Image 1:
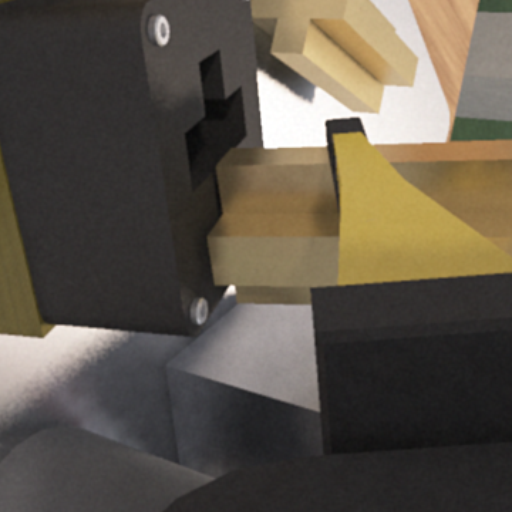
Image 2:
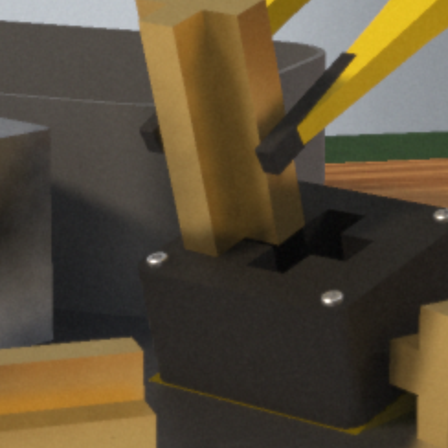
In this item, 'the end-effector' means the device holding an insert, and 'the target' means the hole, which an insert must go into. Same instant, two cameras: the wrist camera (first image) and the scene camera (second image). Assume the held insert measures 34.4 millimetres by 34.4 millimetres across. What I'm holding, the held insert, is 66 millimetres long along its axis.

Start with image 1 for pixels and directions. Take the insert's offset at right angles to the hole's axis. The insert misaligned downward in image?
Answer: Yes
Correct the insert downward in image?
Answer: No
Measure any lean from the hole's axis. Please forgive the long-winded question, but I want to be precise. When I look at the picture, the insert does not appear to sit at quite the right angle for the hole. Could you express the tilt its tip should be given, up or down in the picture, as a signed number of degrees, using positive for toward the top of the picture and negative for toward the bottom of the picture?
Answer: +2°
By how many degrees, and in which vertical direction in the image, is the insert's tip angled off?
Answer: 2° down
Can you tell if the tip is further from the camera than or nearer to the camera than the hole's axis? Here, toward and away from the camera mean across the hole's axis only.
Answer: Further
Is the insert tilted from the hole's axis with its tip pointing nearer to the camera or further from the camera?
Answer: Nearer
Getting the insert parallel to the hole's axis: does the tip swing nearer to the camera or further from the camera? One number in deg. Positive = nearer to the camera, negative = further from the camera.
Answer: -2
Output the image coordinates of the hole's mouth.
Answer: (219, 134)
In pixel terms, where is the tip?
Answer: (234, 226)
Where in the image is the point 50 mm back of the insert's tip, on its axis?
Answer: (454, 225)
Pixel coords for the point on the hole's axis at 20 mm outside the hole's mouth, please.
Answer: (306, 135)
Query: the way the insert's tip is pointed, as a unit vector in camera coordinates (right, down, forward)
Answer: [-0.97, 0.02, 0.25]
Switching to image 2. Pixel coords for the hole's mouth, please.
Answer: (306, 240)
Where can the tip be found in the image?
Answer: (242, 223)
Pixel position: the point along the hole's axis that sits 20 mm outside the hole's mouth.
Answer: (295, 172)
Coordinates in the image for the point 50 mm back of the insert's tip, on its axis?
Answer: (210, 56)
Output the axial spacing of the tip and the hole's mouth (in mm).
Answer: 1.1 mm
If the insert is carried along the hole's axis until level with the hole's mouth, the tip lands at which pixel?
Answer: (242, 226)
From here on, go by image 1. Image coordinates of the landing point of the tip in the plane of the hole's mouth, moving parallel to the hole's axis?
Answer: (229, 226)
